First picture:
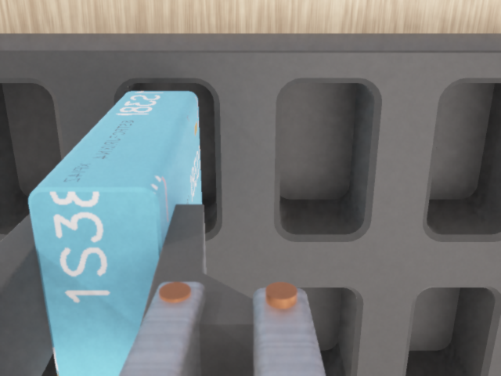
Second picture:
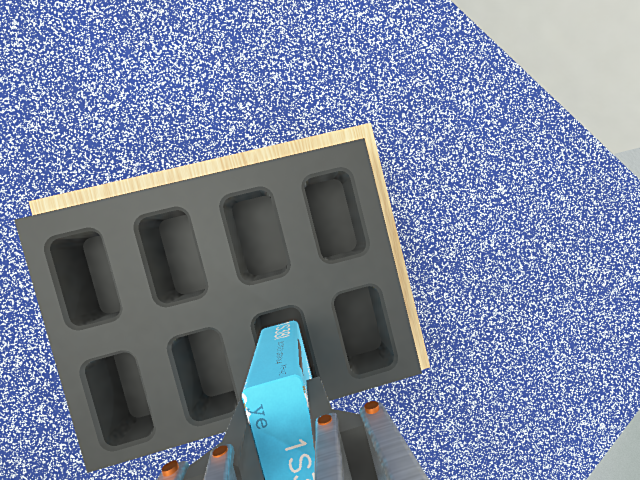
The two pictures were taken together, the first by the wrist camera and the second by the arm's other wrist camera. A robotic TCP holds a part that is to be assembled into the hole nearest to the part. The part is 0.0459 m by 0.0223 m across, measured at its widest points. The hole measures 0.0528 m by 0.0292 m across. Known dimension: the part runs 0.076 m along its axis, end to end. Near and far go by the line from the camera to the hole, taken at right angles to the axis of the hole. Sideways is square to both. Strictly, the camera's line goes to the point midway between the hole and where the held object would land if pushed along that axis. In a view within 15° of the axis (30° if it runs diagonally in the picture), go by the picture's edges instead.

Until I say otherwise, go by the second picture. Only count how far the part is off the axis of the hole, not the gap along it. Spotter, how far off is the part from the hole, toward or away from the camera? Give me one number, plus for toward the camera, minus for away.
-2.4 mm
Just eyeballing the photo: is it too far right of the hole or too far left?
It's too far right.
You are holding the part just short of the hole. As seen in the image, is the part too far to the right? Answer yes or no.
Yes
